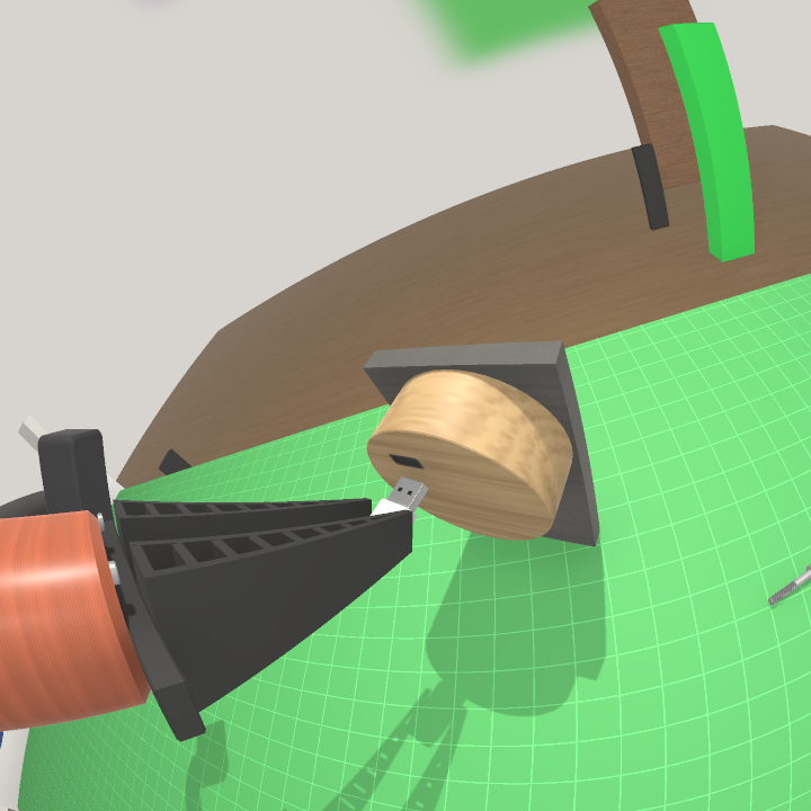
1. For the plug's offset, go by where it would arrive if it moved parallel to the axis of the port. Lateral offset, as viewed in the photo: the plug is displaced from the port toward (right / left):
Right
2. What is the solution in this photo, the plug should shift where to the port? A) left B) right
A
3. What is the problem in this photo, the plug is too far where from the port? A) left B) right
B
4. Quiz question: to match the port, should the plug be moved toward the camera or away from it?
Toward it
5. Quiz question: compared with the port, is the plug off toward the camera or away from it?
Away from it
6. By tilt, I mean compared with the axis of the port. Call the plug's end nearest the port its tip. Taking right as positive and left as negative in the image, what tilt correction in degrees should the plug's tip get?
-3.6°
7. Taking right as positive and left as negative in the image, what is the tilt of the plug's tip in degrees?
3.6°
